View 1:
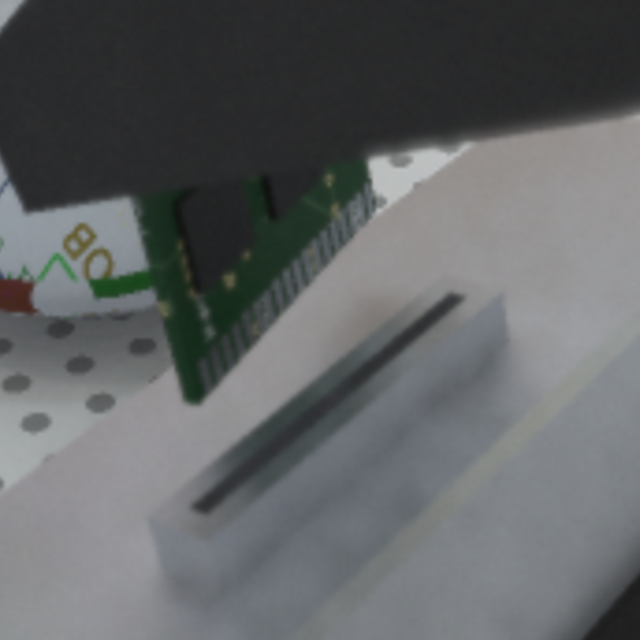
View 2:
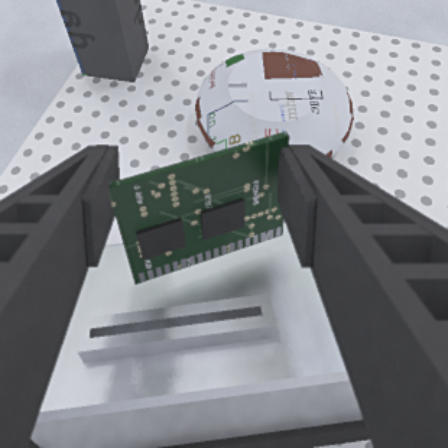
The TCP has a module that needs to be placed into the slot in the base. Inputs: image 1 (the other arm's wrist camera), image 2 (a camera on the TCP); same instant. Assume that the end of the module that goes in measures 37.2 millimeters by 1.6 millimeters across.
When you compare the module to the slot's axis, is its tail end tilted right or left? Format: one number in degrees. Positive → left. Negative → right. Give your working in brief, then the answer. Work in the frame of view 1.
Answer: Leading end at (288, 300)
10 mm back along its center line: (269, 212)
If it were straight, that would be at (271, 213)
The difference has a component of 1.9 px left
At about 10.47 px/mm, that's 1.9 / 10.47 = 0.2 mm
Its tail end leans asin(0.2 / 10) = 1° that way, so its leading end points right
=> 1

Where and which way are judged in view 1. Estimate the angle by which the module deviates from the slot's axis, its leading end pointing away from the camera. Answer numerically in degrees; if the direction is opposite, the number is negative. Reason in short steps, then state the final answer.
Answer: Leading end at (288, 300)
10 mm back along its center line: (269, 212)
If it were straight, that would be at (271, 213)
The difference has a component of 1.4 px farther from the camera
At about 4.91 px/mm, that's 1.4 / 4.91 = 0.3 mm
Its tail end leans asin(0.3 / 10) = 2° that way, so its leading end points closer to the camera
=> -2

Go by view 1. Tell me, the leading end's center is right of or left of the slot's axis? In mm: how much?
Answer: 2.9 mm left

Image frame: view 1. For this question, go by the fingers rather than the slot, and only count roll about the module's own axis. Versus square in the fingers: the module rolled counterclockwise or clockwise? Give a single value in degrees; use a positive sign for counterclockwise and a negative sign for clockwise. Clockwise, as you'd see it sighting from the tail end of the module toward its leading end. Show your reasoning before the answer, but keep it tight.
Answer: Across its leading end, its midline runs from (281, 300) to (295, 301)
Square in the fingers, that would run from (283, 298) to (294, 302)
So it's rolled about 19° counterclockwise
=> 19

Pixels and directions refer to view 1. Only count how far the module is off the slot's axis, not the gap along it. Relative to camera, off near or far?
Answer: Far

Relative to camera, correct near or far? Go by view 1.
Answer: Near

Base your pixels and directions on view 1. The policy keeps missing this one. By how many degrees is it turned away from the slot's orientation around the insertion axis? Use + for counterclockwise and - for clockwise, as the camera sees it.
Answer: 13°
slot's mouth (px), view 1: (338, 394)
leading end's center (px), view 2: (210, 257)
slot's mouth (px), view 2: (175, 321)
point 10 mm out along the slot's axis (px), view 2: (170, 300)
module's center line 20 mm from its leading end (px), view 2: (204, 203)
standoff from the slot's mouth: 0.9 mm
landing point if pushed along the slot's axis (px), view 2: (210, 259)
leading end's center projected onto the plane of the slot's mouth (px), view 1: (290, 308)

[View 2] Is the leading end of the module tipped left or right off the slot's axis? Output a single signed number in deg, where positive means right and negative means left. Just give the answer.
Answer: -1
